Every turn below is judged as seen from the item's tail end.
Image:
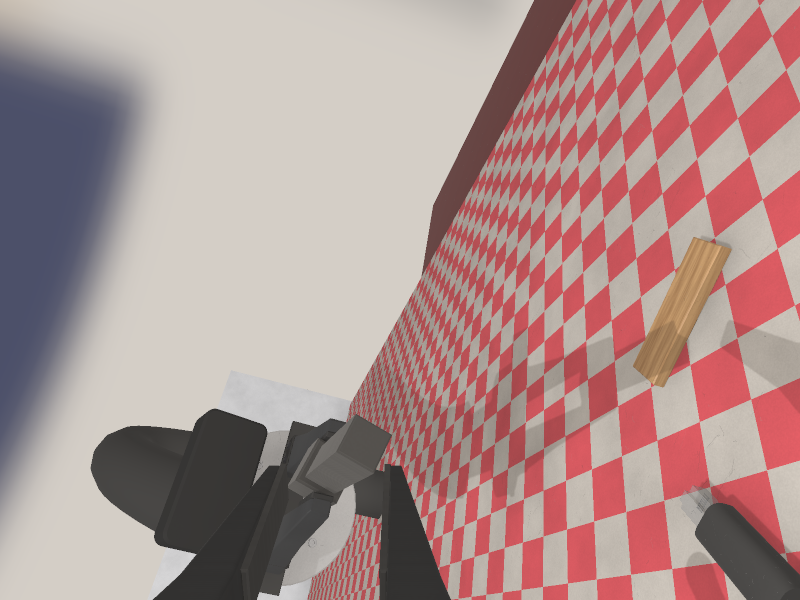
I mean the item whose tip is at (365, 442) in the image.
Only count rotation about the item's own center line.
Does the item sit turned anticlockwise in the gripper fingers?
yes
